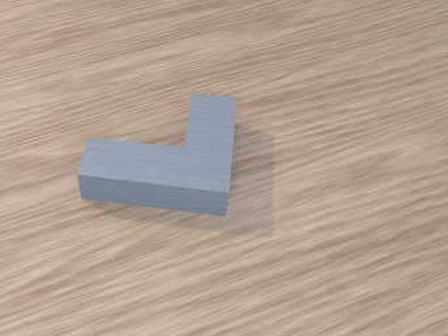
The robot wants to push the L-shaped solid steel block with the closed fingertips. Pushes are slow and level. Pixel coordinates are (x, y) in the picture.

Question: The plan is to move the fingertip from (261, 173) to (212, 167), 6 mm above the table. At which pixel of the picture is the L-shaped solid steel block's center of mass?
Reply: (175, 161)

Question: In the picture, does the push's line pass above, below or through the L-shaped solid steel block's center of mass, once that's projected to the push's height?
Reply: Through it

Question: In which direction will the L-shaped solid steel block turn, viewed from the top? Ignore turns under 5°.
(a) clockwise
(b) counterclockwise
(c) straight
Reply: c
